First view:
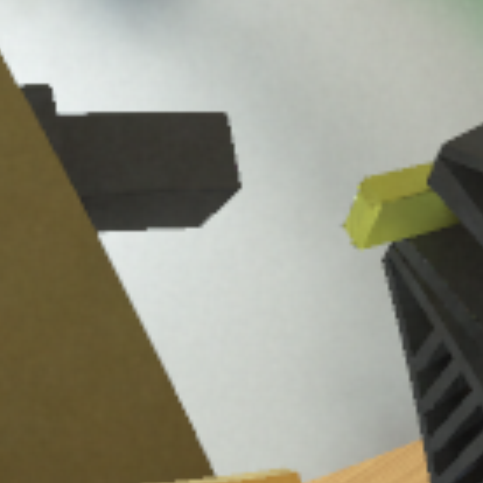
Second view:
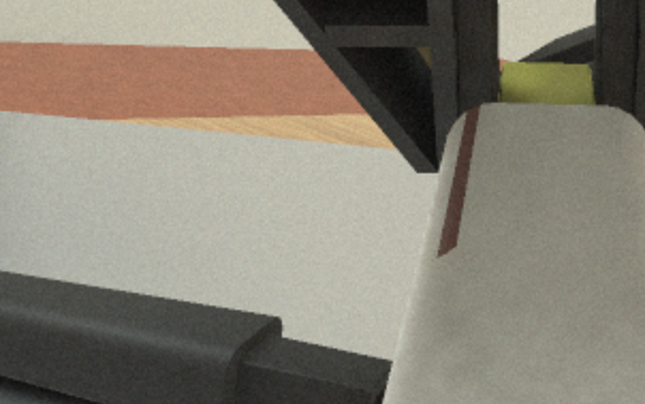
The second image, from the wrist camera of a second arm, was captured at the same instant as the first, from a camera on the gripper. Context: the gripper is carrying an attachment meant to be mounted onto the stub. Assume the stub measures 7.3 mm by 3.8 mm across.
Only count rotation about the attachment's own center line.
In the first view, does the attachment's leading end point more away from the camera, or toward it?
Away
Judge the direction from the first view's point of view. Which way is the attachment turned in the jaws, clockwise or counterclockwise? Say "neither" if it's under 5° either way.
Clockwise
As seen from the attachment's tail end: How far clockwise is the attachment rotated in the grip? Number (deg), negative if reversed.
18
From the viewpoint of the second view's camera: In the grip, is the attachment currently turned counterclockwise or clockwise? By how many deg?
Counterclockwise, 18°
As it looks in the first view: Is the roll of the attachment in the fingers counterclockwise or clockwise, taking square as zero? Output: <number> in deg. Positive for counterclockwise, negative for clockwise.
-18
